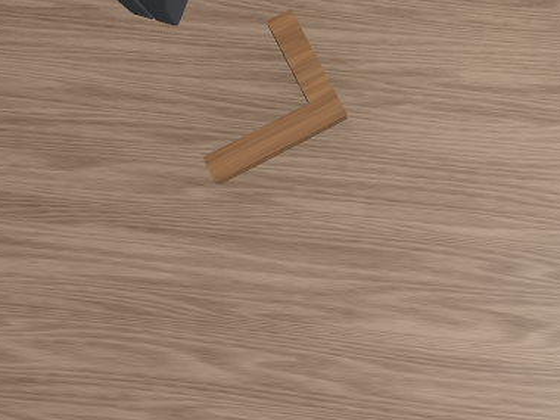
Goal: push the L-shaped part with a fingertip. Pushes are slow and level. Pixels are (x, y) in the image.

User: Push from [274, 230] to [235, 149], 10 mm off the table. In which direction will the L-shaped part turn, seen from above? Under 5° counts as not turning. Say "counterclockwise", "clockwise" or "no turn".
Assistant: clockwise
